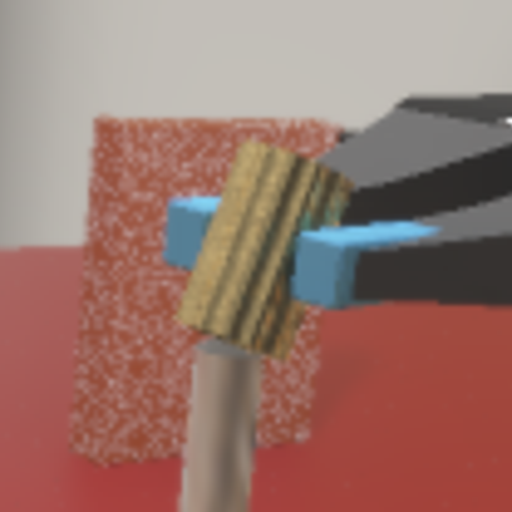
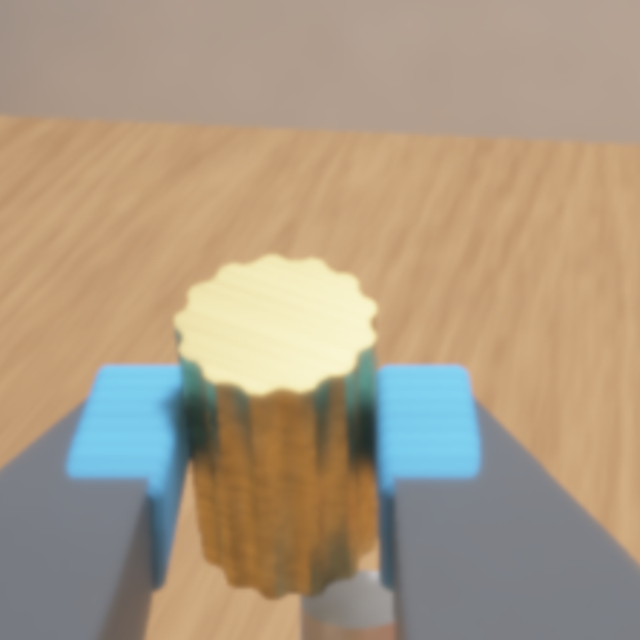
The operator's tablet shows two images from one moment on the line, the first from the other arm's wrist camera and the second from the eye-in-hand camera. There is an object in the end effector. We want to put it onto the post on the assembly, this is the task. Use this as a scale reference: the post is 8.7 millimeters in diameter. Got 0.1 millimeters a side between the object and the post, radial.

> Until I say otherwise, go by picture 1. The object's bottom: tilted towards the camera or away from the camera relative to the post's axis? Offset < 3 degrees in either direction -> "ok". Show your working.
If it were straight, the object would be seen about 77° from end-on
It's seen about 93° from end-on
Its rear end leans 93 - 77 = 16° away from the camera, so its bottom points towards the camera
So: towards
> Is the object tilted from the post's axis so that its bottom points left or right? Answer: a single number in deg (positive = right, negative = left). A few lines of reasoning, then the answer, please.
Bottom at (230, 341)
20 mm back along its center line: (290, 184)
If it were straight, that would be at (247, 174)
The difference has a component of 44.2 px right
At about 8.53 px/mm, that's 44.2 / 8.53 = 5.2 mm
Its rear end leans asin(5.2 / 20) = 15° that way, so its bottom points left
So: -15
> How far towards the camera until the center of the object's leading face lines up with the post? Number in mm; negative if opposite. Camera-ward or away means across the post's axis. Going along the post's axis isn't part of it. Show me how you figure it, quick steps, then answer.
Picture 1: bottom at (230, 341), post at (230, 348)
Picture 2: bottom at (288, 527), post at (356, 598)
Let g be the gap along the axis, d the offset away from picture 1's camera, and s the offset to the right in picture 1
s ≈ 0.0 mm
In picture 1 it looks 0.9 mm out along the axis: 0.97 g + 0.23 d = 0.9
In picture 2 it looks -5.4 mm across the axis (right is positive): 0.67 d - 0.74 s = -5.4
Solving: g = 2.8 mm, d = -8.1 mm
So: -8.1
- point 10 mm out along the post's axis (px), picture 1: (238, 269)
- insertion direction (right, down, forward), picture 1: [-0.09, 0.95, 0.30]
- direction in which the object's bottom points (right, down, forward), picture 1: [-0.35, 0.93, 0.03]
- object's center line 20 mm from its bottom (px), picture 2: (277, 347)
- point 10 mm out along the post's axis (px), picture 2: (356, 481)
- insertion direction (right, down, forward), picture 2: [0.00, 0.95, 0.32]
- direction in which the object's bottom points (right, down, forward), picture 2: [0.02, 0.76, 0.65]
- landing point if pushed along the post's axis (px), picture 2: (289, 559)
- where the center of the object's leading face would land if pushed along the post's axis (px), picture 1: (228, 364)
